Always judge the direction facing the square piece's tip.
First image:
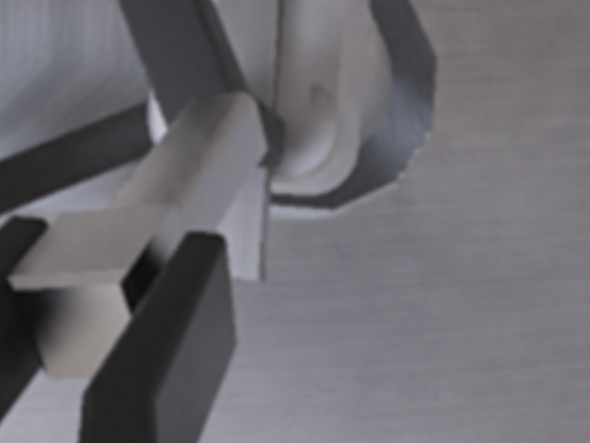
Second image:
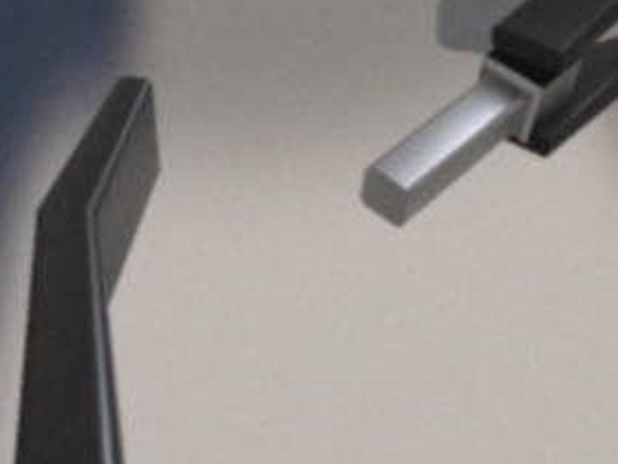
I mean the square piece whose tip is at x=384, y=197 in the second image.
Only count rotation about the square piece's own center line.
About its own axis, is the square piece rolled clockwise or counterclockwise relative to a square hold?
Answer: clockwise
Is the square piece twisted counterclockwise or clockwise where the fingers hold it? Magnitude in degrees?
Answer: clockwise, 9 deg
